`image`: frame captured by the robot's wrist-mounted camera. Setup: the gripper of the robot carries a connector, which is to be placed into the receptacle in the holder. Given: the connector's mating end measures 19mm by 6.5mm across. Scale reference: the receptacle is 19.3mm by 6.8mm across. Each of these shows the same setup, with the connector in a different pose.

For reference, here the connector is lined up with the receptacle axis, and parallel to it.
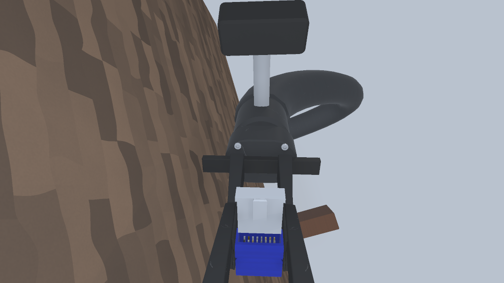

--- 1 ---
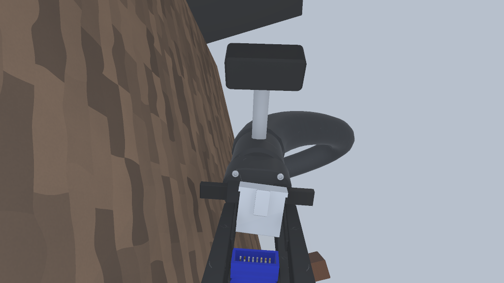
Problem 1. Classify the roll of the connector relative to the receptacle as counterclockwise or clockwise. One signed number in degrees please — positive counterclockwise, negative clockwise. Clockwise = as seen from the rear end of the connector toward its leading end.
-0.9

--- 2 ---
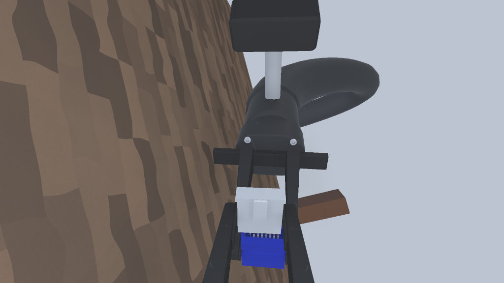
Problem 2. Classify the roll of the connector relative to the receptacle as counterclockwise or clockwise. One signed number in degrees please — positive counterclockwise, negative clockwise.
+3.1

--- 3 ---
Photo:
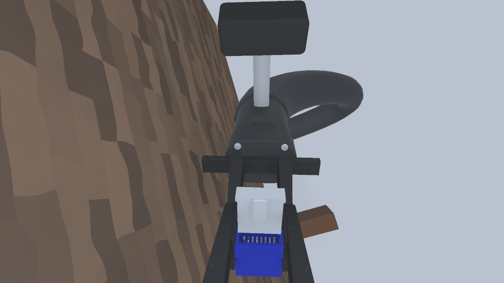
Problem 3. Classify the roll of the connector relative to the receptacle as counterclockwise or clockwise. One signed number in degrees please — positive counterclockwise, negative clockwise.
0.0

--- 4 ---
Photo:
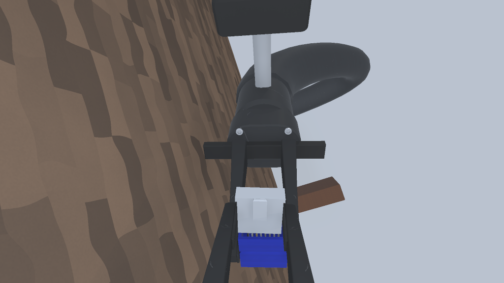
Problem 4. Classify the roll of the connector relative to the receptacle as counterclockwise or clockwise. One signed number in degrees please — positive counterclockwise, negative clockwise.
0.0

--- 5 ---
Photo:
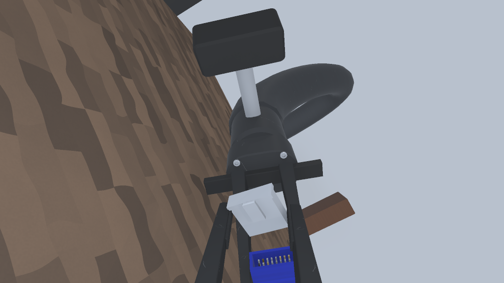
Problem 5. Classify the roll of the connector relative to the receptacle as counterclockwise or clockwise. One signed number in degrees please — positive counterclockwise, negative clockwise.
-8.9

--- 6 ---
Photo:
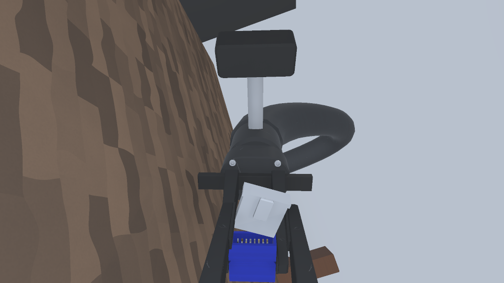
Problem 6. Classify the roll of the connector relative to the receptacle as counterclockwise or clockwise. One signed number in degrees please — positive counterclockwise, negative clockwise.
-0.8

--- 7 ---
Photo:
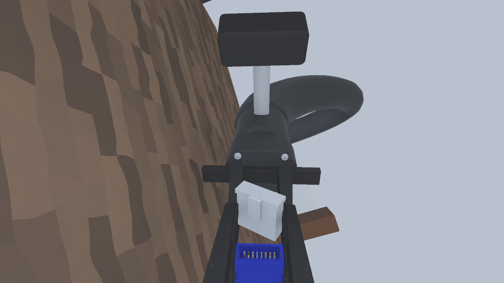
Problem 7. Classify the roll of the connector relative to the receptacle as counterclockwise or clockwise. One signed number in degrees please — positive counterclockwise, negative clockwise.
-29.5
